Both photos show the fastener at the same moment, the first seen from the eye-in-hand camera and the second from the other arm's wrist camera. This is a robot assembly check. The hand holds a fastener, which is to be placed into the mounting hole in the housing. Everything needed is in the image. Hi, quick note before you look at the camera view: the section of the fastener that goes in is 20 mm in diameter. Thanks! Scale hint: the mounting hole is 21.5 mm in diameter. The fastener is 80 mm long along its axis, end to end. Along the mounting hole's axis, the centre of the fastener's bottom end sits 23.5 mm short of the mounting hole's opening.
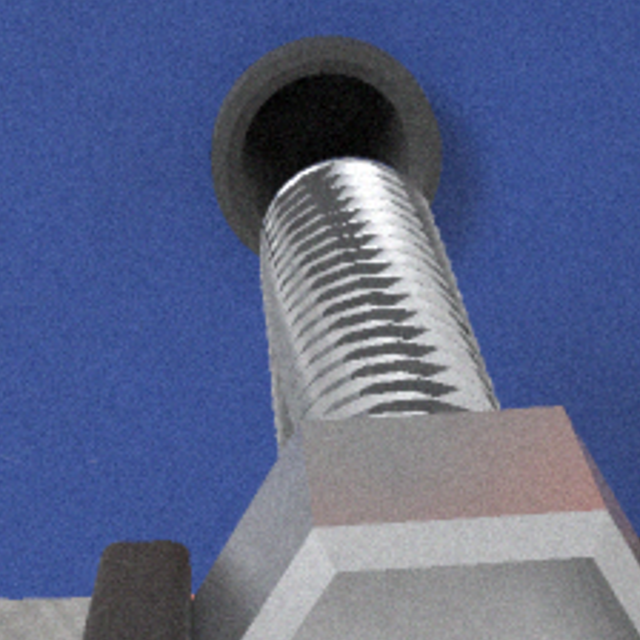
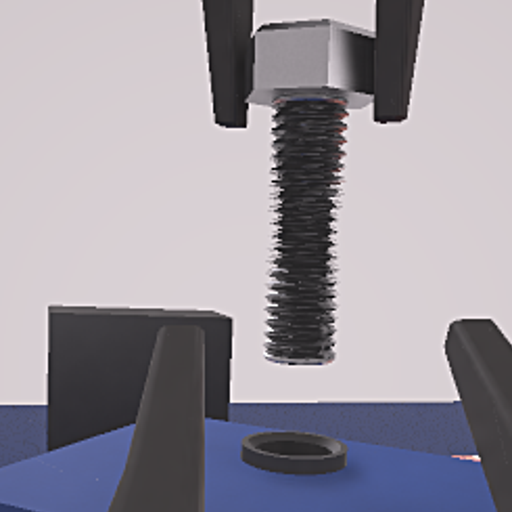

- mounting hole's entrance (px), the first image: (326, 165)
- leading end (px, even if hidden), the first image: (345, 239)
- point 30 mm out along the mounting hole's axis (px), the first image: (349, 253)
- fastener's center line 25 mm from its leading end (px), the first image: (368, 343)
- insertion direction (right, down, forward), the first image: [-0.05, -0.58, 0.81]
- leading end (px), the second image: (298, 358)
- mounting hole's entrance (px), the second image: (294, 443)
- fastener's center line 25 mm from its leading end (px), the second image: (303, 264)
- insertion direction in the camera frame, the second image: [-0.05, 0.99, 0.14]
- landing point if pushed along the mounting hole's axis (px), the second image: (293, 444)
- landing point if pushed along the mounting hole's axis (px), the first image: (328, 172)
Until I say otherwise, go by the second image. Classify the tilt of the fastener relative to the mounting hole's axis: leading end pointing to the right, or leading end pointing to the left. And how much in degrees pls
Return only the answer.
1 deg right
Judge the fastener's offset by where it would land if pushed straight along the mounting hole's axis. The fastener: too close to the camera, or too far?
Too close
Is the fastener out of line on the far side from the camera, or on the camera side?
On the camera side, 1 mm.
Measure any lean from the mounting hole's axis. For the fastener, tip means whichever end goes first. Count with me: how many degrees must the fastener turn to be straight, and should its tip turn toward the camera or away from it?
3 degrees, toward the camera.
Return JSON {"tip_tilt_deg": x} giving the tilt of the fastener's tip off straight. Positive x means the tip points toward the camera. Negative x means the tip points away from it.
{"tip_tilt_deg": -3}
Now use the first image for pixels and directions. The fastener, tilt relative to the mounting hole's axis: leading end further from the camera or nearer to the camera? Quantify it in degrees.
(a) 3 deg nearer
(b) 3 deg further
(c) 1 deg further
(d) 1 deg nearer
a
